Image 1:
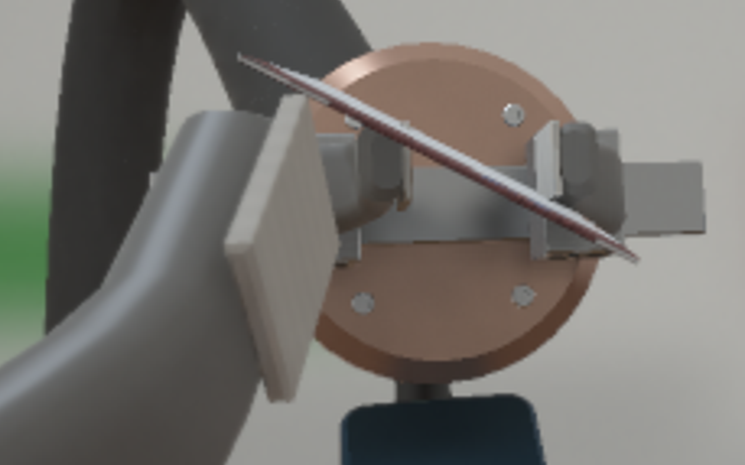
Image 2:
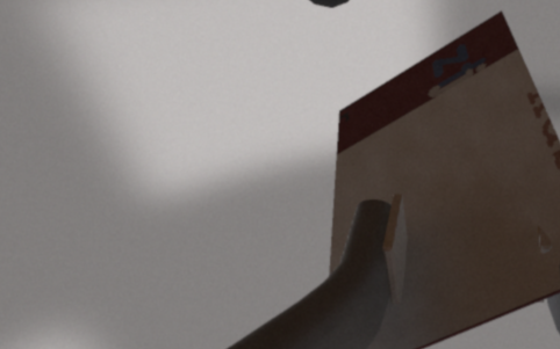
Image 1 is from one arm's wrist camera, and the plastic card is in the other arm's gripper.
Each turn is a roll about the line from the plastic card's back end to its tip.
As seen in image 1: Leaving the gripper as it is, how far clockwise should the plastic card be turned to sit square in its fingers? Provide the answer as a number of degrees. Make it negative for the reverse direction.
-28
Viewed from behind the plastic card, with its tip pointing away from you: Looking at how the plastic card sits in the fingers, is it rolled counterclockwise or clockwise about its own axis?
Counterclockwise
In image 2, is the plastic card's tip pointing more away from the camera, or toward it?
Away
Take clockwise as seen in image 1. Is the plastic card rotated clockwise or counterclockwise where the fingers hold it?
Clockwise
